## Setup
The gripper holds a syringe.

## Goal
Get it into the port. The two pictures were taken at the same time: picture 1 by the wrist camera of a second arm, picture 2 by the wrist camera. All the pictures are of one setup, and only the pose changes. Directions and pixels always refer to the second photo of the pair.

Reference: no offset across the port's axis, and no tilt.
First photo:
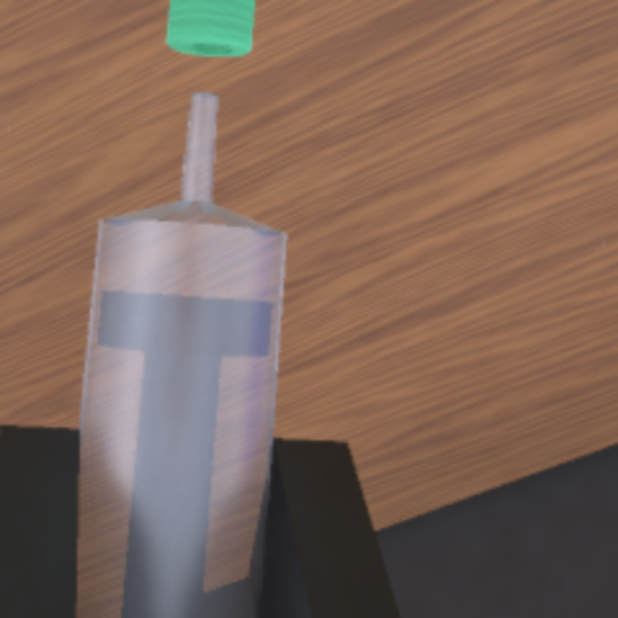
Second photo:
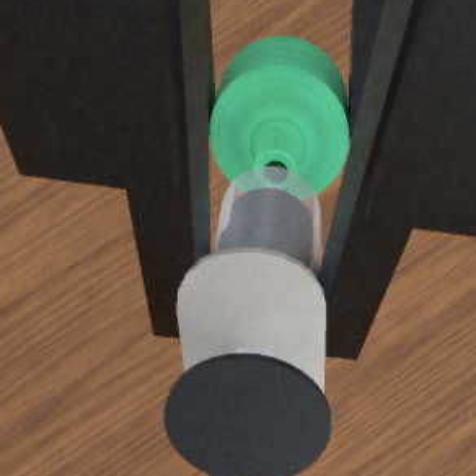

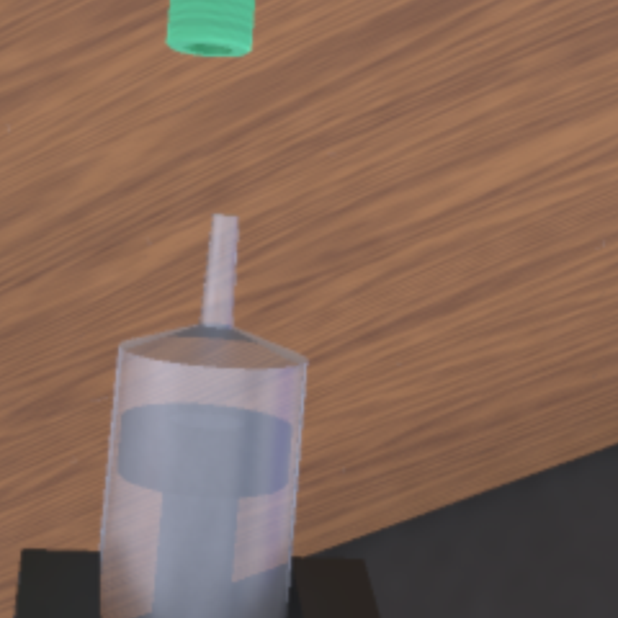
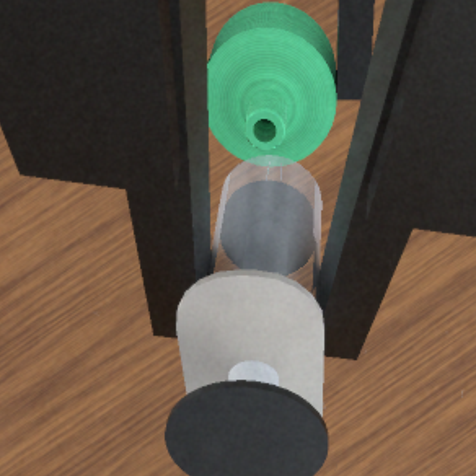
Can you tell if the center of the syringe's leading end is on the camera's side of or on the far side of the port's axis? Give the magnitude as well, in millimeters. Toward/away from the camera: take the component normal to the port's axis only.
0.7 mm to the camera's side
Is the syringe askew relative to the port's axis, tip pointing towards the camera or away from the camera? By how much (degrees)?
6° towards

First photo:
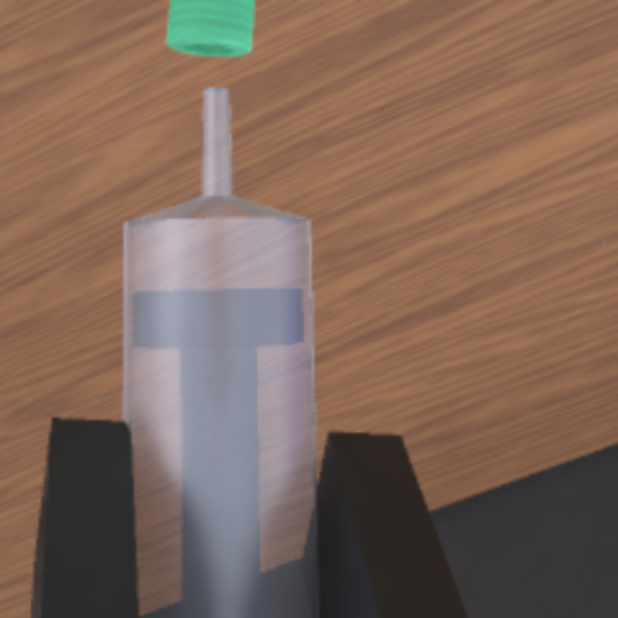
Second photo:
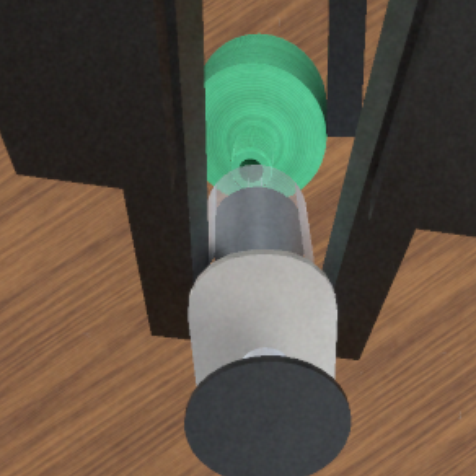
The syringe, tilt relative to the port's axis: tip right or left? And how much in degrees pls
5° left

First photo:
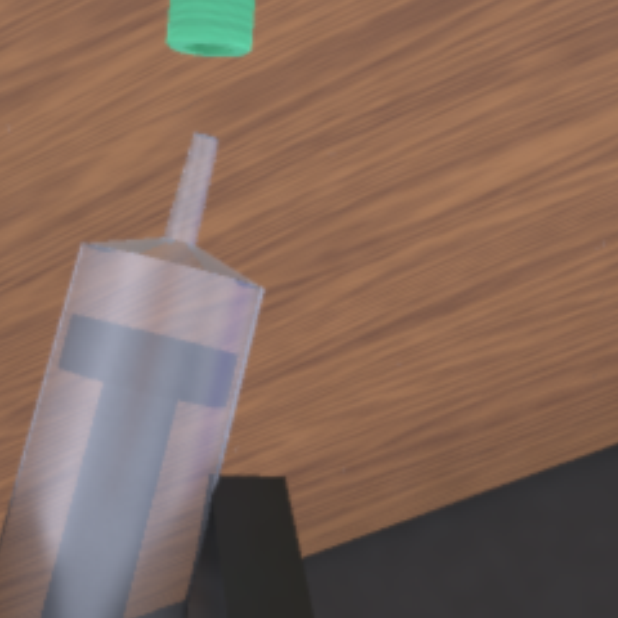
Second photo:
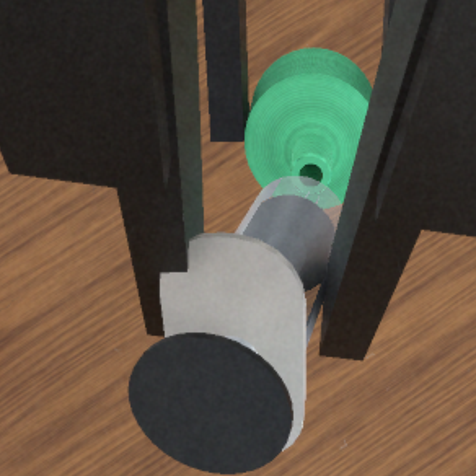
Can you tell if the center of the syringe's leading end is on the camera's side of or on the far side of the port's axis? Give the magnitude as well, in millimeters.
0.9 mm to the far side
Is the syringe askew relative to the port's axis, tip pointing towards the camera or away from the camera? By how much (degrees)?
1° away
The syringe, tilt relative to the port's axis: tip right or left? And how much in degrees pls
10° right

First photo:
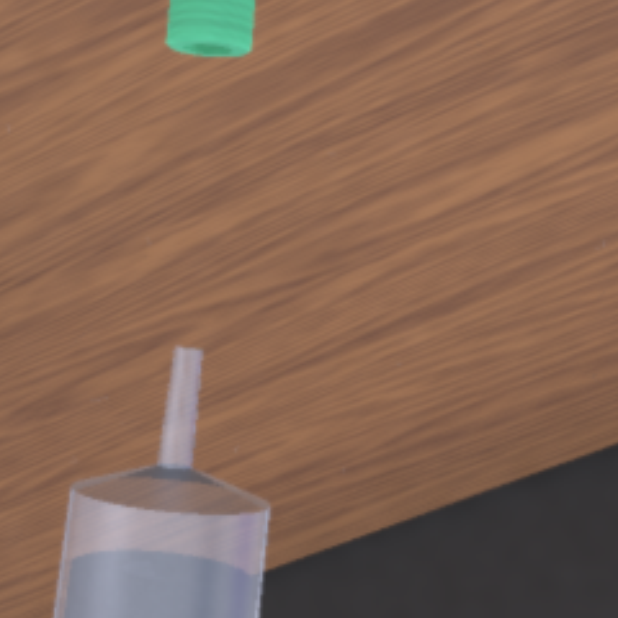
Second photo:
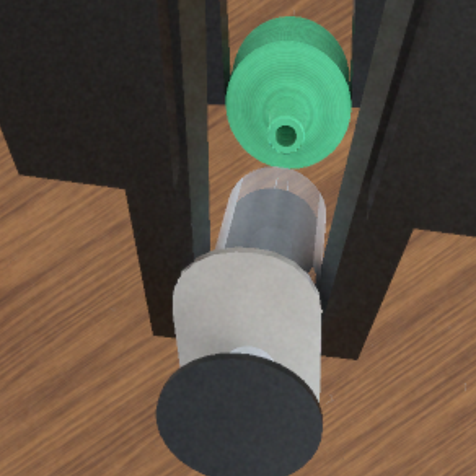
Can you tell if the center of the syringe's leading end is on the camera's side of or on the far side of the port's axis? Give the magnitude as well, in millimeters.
3.0 mm to the camera's side
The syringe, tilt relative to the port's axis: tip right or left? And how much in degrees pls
2° right

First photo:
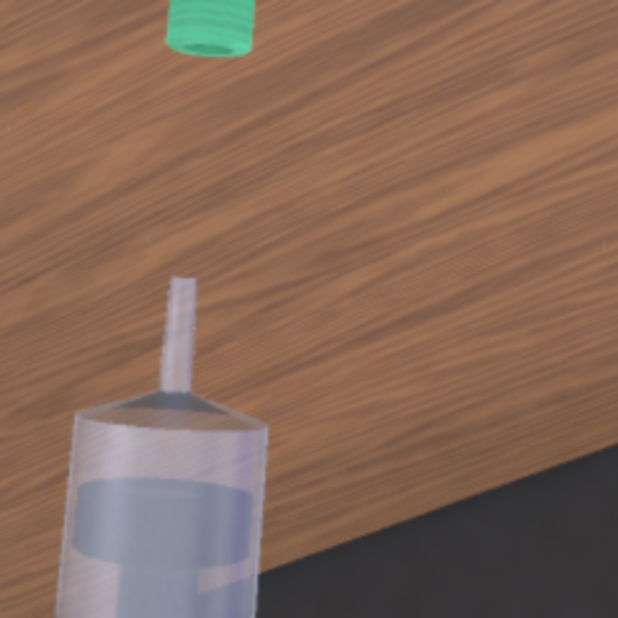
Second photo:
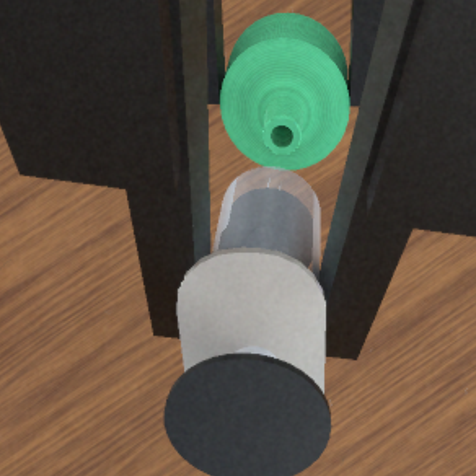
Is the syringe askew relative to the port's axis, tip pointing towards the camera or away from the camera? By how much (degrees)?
0°
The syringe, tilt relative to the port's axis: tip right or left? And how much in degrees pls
0°
